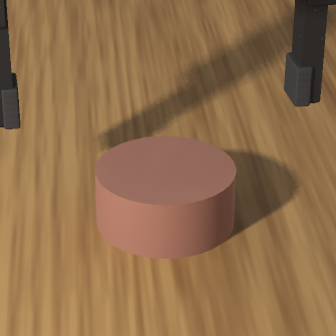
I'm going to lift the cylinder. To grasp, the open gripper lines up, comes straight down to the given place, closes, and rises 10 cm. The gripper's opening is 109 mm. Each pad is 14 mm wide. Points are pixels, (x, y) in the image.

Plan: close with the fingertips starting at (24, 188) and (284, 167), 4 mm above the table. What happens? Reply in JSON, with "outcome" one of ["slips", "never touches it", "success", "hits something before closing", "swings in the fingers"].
{"outcome": "slips"}
